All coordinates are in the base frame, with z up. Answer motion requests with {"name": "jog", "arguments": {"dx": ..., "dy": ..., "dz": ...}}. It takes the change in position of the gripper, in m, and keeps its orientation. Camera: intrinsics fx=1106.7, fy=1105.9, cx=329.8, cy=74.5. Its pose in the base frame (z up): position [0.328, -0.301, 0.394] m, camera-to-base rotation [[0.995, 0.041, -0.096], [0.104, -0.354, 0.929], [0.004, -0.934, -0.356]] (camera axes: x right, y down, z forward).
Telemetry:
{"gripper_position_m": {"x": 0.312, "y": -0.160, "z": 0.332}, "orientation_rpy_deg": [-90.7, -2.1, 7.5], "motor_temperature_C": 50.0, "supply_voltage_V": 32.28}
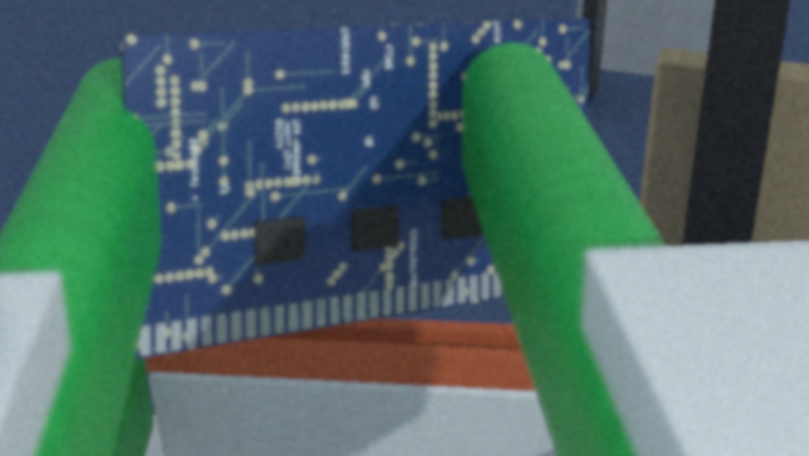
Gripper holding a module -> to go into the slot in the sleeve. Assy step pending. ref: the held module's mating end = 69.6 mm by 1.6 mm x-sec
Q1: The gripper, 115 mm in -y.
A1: {"name": "jog", "arguments": {"dx": 0.000, "dy": -0.115, "dz": 0.000}}

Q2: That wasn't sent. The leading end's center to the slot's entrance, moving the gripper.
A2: {"name": "jog", "arguments": {"dx": 0.002, "dy": 0.007, "dz": -0.007}}
